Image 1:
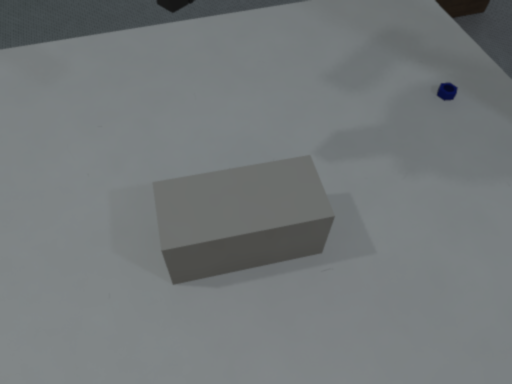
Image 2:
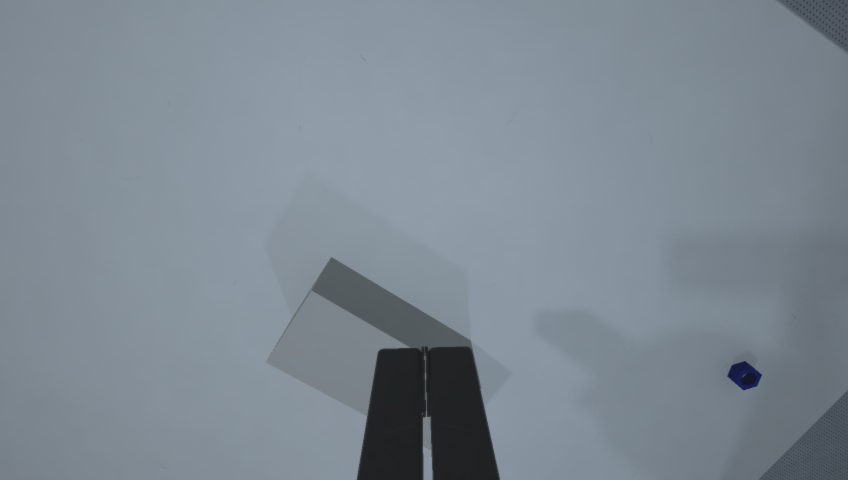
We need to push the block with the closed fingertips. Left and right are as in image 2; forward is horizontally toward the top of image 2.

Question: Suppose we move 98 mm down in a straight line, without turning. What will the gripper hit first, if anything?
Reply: Nothing
